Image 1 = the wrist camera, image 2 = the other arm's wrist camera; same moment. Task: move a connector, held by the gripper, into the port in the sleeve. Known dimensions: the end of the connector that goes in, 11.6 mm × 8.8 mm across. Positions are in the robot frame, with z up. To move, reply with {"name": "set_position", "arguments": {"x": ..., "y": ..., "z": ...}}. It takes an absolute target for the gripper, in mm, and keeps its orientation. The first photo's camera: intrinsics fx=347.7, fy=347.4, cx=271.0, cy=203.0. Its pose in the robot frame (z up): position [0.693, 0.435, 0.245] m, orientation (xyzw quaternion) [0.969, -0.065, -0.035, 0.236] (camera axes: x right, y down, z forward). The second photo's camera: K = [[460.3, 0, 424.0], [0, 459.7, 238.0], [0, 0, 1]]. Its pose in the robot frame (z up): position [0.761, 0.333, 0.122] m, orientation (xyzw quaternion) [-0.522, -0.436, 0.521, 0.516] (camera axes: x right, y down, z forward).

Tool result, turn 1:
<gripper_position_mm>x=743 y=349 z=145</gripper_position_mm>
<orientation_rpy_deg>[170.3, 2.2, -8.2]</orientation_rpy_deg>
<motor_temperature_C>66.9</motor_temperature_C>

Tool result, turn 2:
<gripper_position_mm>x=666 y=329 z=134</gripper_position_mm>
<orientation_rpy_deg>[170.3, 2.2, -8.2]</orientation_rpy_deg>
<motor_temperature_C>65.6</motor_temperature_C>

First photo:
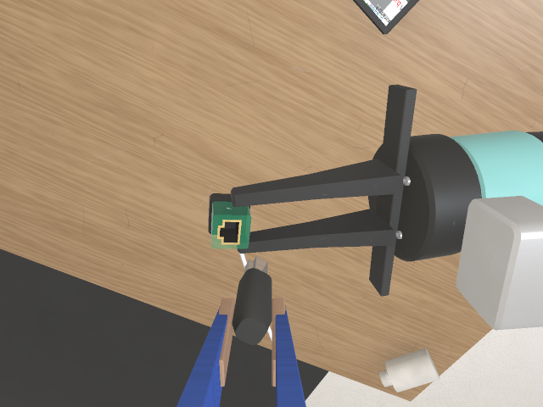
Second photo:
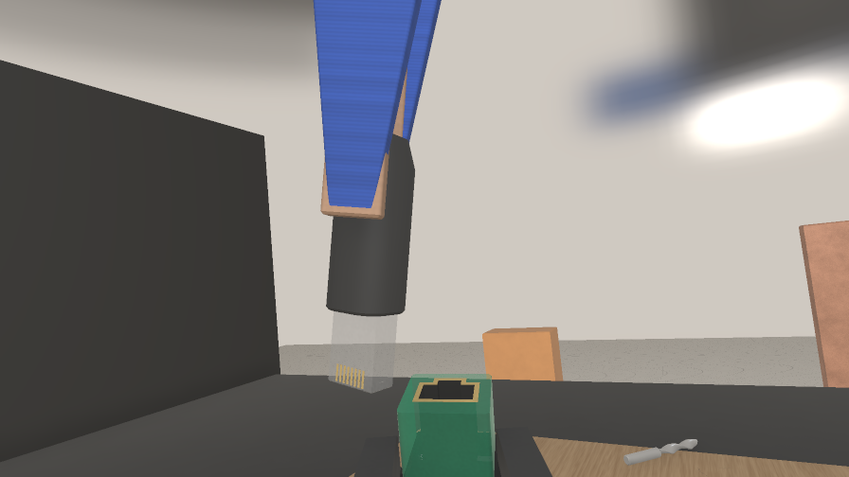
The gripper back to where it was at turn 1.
{"name": "set_position", "arguments": {"x": 743, "y": 349, "z": 145}}
